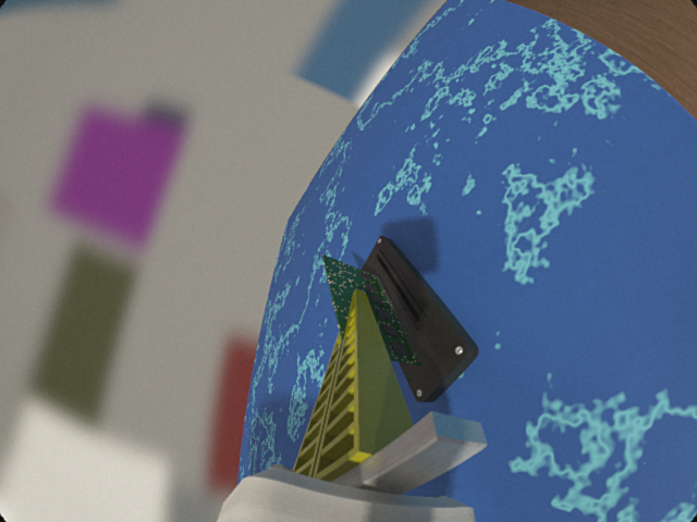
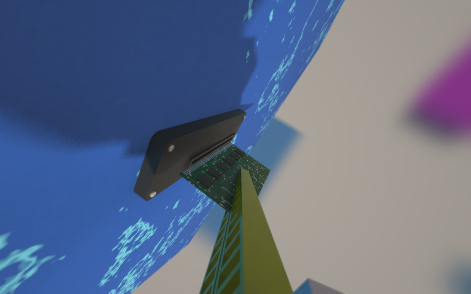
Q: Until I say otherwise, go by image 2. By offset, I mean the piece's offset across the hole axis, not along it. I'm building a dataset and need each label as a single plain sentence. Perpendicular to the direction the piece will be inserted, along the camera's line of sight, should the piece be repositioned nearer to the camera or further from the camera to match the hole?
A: It should be repositioned further from the camera.
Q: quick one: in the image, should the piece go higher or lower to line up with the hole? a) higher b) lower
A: a
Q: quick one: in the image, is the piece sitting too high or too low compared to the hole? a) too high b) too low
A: b
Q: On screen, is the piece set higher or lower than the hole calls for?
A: lower
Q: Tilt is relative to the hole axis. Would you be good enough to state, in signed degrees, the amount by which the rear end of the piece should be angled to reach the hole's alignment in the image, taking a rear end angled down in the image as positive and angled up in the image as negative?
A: -2.6°
